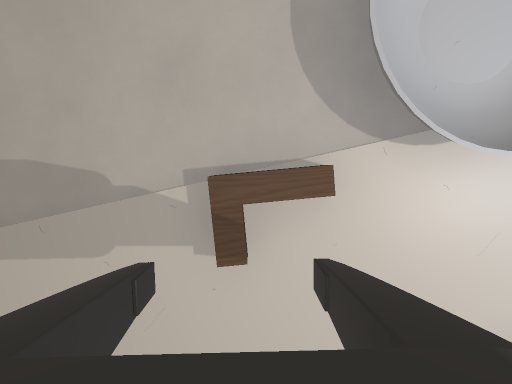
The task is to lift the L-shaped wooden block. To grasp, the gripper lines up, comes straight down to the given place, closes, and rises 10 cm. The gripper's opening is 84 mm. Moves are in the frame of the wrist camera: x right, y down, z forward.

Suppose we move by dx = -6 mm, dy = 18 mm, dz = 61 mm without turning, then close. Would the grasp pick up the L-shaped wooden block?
No

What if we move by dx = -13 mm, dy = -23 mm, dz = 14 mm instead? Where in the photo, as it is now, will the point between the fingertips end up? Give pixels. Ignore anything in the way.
(213, 228)

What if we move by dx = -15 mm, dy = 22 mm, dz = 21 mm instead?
(212, 302)

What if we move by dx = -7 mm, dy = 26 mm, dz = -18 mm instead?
(216, 340)
